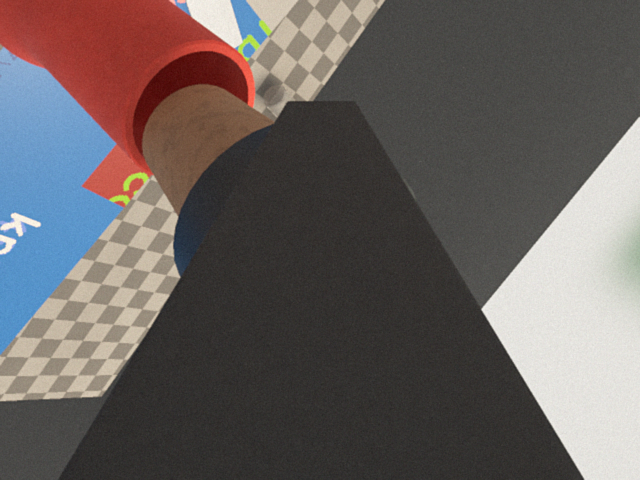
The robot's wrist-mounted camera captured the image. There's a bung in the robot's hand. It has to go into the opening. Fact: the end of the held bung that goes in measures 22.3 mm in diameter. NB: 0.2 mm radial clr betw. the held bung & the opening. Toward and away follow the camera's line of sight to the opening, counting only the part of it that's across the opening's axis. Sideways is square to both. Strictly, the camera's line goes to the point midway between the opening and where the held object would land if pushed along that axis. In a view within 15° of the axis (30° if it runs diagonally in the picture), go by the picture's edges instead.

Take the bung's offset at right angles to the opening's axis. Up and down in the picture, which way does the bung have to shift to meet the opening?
Up
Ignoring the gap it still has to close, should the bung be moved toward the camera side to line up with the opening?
Yes
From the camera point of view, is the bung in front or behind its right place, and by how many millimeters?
Behind, 1 mm
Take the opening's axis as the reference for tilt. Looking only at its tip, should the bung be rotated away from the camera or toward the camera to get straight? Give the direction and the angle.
Toward the camera, 8.3°
